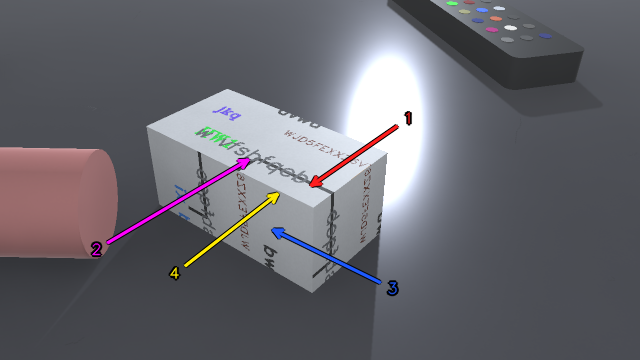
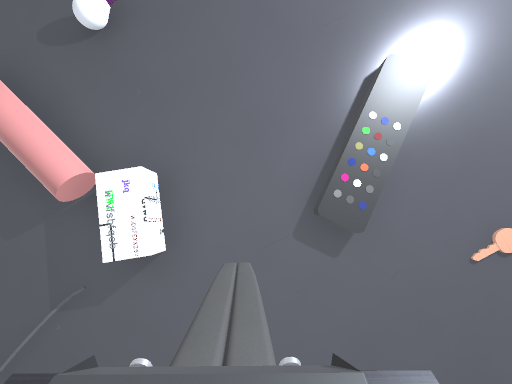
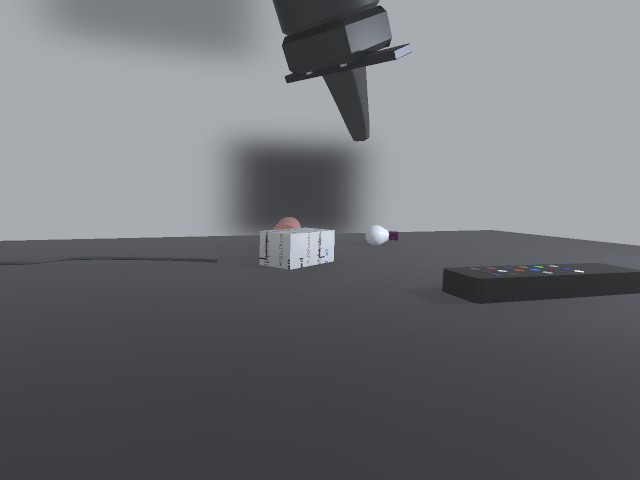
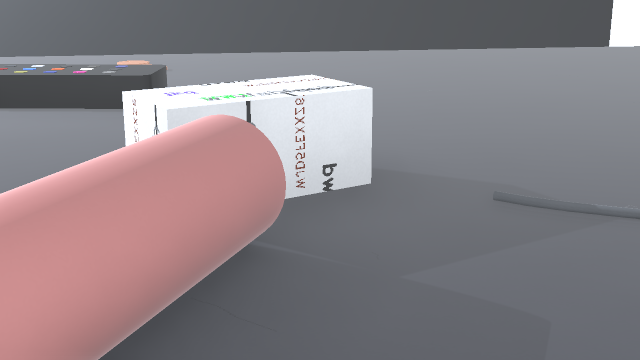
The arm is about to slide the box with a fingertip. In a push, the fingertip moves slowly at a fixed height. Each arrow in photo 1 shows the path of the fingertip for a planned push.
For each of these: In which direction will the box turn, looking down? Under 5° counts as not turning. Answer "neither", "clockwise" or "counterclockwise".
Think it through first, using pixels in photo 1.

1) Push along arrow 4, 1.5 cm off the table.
Center of mass: (265, 180)
Path: (185, 265) to (277, 194)
Looking along the push, its line passes 0.7 cm right of the center of mass.
Pushing on the right turns it counterclockwise.
Answer: counterclockwise
